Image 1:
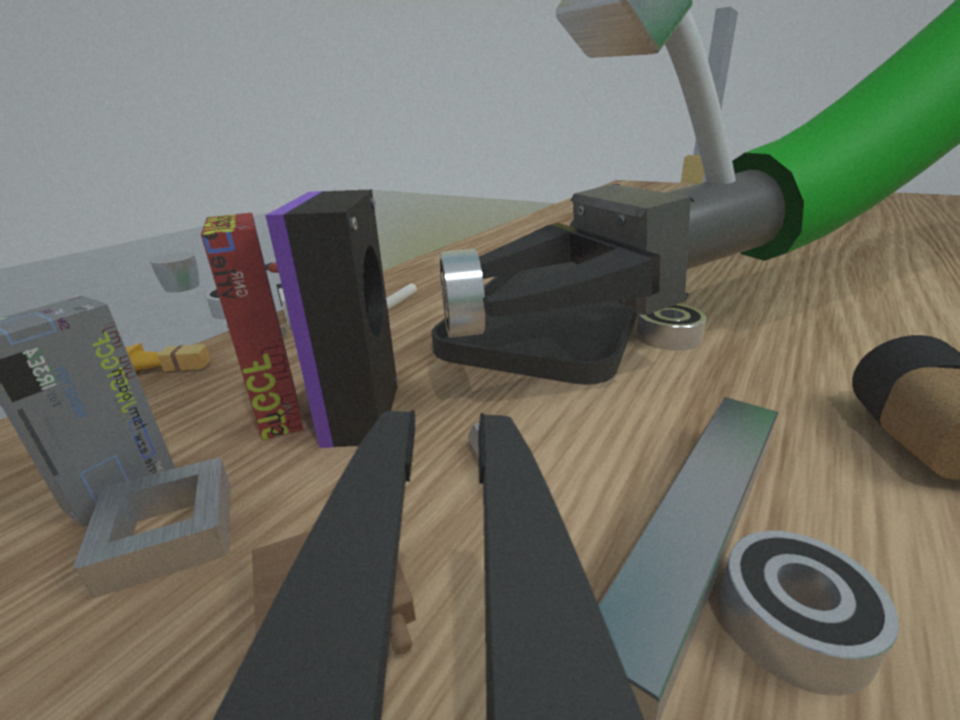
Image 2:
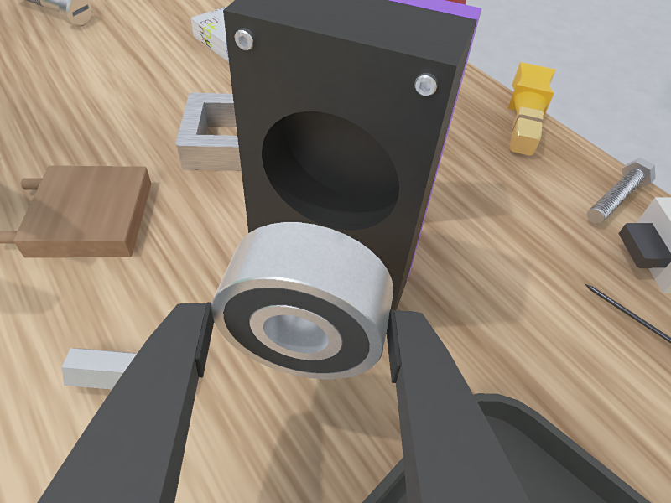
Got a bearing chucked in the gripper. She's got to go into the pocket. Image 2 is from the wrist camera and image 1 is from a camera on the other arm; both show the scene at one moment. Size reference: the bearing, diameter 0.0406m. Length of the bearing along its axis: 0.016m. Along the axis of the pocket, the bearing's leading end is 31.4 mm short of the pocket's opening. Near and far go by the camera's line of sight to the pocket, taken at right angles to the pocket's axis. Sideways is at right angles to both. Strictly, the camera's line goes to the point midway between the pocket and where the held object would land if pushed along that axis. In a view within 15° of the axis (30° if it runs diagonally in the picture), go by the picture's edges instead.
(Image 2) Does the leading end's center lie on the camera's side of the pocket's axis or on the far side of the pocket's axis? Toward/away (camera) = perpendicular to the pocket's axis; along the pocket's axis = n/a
Far side

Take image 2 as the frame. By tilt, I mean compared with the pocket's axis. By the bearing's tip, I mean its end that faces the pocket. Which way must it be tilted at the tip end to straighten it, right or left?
right

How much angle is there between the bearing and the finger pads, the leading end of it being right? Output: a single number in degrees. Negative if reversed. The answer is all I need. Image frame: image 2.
13

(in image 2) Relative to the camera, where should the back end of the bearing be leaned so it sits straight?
Away from the camera

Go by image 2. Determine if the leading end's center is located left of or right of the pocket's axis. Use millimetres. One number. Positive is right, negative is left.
9.6

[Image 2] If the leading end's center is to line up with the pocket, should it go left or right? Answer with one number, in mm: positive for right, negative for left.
-9.6

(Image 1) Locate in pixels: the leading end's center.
(444, 295)

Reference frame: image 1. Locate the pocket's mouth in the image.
(374, 291)

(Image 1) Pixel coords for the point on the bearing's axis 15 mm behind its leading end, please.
(475, 292)

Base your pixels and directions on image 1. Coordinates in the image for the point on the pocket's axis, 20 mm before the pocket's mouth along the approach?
(417, 290)

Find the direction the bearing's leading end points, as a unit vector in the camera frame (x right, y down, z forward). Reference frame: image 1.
[-0.98, 0.12, -0.13]

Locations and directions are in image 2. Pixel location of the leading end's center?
(312, 280)

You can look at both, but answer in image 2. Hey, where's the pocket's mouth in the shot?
(328, 176)

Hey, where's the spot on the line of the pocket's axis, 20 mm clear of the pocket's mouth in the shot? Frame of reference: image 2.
(300, 223)

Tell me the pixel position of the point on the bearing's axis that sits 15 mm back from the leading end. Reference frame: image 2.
(296, 330)

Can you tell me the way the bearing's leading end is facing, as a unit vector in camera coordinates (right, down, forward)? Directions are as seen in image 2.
[0.21, -0.73, 0.65]

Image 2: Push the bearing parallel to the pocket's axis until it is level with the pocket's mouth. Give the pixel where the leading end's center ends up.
(353, 199)

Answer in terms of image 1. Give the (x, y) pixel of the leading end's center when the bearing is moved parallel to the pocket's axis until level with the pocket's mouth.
(378, 298)

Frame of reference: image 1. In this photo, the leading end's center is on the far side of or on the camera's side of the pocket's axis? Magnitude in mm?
Far side, 9.7 mm

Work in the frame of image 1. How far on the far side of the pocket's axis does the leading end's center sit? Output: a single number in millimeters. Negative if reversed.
9.7
